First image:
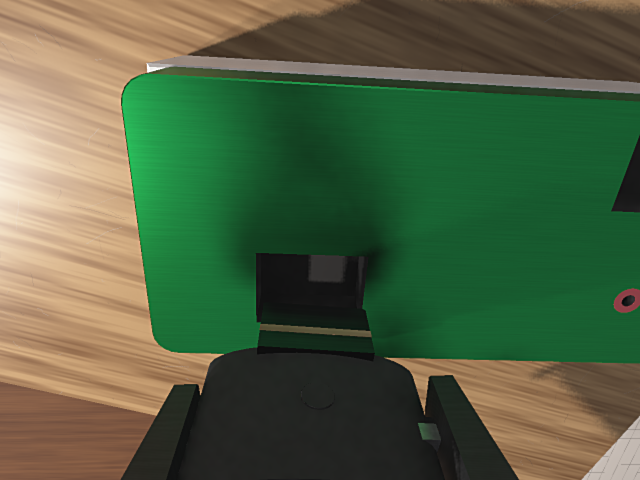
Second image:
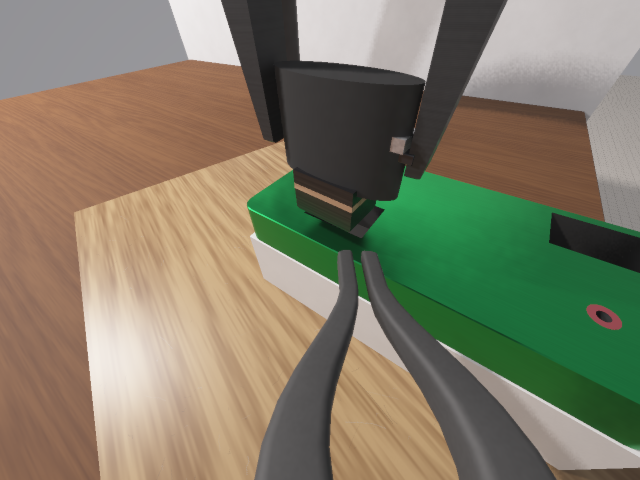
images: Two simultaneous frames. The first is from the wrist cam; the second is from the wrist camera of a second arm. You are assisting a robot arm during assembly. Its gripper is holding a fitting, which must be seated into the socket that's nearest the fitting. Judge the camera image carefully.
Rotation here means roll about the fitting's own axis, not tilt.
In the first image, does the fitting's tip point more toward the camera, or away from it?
away
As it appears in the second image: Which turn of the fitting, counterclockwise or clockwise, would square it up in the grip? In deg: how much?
7 deg counterclockwise
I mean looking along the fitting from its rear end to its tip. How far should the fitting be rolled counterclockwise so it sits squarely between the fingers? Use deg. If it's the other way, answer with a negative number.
7
